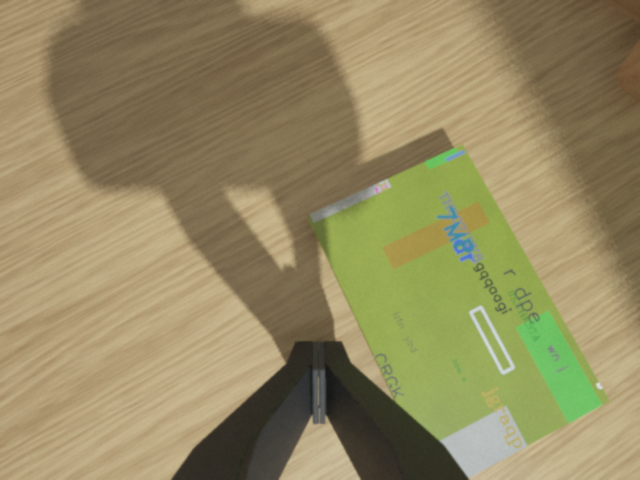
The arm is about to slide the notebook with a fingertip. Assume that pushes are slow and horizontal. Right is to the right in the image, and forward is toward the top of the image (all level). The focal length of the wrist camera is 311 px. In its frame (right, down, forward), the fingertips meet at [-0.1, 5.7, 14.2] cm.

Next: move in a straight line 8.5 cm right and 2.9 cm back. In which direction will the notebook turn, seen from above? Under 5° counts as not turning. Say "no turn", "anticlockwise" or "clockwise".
anticlockwise

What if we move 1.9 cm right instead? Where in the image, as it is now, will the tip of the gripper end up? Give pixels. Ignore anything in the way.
[360, 364]

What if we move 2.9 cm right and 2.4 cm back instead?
[384, 421]
